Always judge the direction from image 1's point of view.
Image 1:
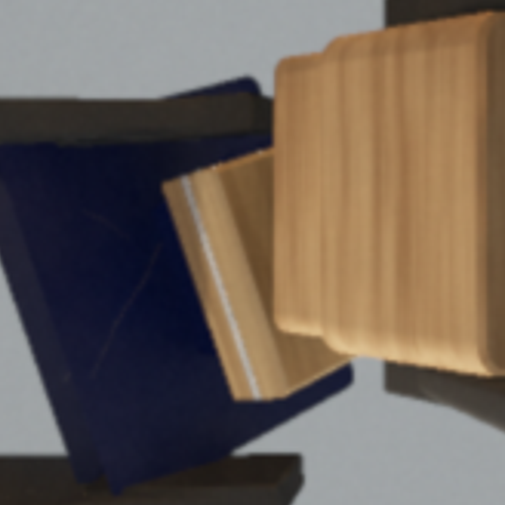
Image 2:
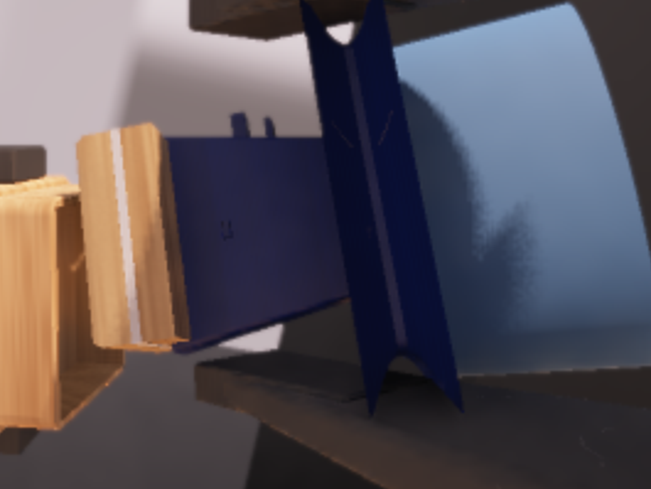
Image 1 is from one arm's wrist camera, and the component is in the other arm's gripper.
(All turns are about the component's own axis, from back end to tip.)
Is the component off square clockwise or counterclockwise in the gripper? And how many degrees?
counterclockwise, 11.5 deg
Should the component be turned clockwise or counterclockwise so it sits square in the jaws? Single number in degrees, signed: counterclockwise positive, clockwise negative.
-11.5
